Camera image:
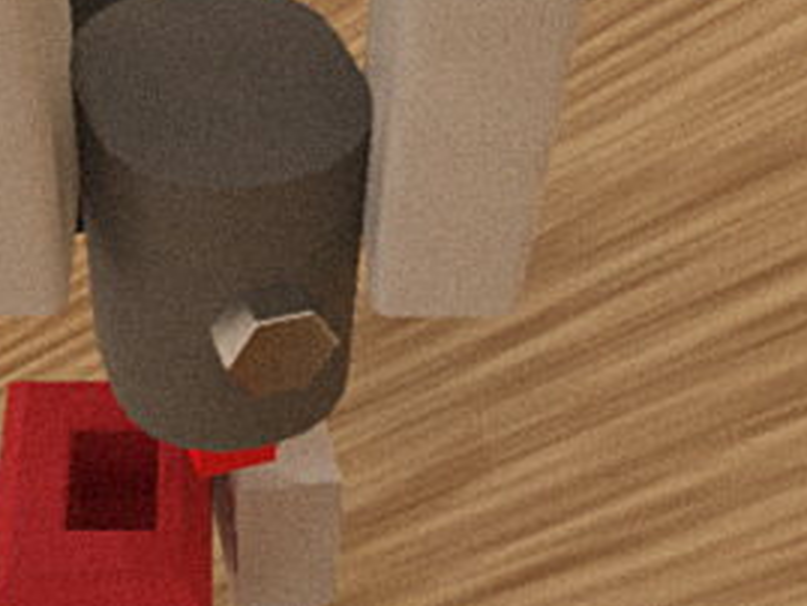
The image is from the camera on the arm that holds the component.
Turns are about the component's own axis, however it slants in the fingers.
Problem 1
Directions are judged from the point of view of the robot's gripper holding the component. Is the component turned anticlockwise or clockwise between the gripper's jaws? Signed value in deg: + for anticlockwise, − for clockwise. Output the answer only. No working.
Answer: 17
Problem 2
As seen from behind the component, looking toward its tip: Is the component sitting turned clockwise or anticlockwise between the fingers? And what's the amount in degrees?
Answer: 17 degrees anticlockwise
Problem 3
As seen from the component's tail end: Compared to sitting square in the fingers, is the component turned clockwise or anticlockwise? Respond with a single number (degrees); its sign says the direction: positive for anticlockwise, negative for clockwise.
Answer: 17
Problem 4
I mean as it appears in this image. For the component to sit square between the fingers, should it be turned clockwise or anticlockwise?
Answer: Clockwise
